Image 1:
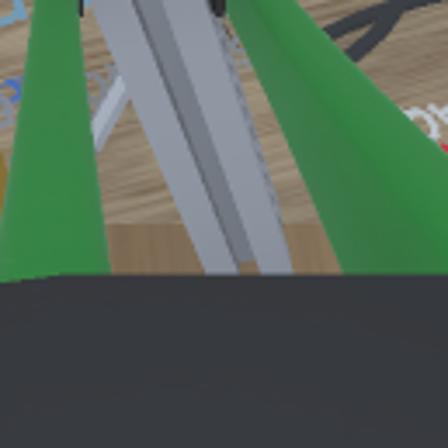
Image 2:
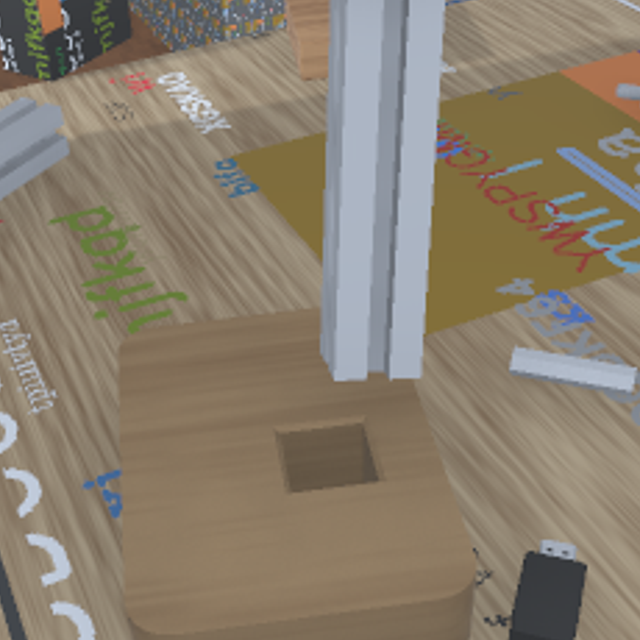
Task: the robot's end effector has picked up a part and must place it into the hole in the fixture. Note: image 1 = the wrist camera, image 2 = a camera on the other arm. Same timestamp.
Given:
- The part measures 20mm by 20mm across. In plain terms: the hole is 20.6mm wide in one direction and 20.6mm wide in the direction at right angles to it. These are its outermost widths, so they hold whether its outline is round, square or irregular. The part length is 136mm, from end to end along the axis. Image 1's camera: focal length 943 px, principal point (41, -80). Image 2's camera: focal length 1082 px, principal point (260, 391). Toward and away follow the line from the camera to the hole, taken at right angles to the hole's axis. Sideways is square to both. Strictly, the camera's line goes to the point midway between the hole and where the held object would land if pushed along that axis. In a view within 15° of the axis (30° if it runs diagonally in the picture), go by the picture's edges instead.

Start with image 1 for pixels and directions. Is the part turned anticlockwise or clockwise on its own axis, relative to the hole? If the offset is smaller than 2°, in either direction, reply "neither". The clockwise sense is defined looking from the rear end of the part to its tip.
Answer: neither

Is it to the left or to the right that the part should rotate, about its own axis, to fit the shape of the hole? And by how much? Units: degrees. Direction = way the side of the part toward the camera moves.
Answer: 0.0°

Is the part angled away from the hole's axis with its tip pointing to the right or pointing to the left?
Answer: Right

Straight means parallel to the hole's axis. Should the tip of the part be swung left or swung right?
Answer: It should be swung left.

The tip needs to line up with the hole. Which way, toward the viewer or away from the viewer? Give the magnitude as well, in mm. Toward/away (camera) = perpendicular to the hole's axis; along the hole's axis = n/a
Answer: 4.9 mm toward

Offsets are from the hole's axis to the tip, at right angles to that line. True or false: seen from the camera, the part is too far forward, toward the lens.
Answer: False
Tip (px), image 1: (246, 245)
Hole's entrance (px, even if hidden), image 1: (288, 317)
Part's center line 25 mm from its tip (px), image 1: (225, 189)
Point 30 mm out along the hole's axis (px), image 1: (312, 266)
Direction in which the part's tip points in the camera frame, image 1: [0.32, 0.74, 0.59]
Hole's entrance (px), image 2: (327, 452)
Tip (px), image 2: (368, 364)
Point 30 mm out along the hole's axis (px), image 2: (324, 353)
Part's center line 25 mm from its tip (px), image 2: (373, 261)
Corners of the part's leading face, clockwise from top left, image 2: (320, 352), (400, 350), (420, 378), (334, 380)
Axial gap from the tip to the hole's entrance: 15.8 mm
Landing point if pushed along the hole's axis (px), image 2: (368, 415)
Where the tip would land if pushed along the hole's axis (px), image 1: (237, 272)
